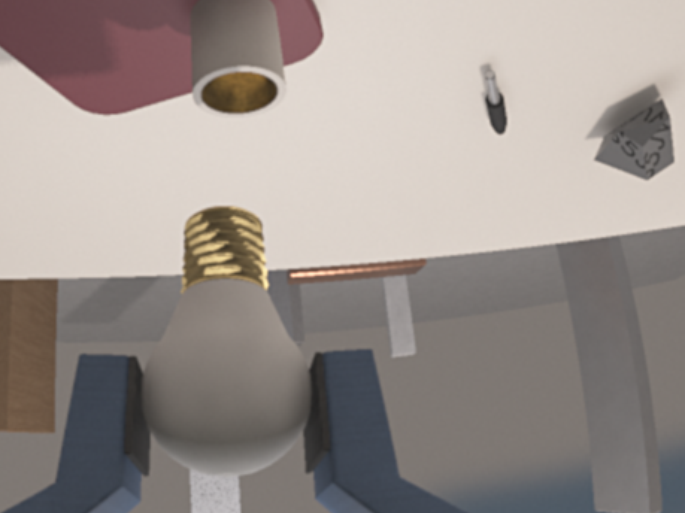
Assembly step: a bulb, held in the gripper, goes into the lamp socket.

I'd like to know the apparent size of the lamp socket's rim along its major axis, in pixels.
78 px
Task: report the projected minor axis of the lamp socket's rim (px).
42 px
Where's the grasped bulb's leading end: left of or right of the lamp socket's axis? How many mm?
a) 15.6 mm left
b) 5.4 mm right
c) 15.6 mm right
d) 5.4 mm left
d
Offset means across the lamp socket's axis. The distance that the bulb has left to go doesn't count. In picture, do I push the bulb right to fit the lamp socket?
Yes
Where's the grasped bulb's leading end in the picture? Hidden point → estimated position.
(223, 226)
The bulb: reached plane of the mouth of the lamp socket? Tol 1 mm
no
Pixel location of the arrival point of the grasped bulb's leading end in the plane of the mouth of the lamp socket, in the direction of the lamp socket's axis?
(216, 101)
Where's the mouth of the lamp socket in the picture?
(239, 94)
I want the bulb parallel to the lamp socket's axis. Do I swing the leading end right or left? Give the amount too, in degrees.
left, 1°
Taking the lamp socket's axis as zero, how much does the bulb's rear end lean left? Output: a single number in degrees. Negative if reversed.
1
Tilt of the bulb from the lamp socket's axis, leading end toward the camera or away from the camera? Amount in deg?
away, 14°
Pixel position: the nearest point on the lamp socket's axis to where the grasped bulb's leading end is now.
(249, 221)
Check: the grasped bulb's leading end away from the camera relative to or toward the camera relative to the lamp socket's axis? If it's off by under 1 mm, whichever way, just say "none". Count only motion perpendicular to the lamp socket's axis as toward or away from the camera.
away
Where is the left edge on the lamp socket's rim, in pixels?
(200, 96)
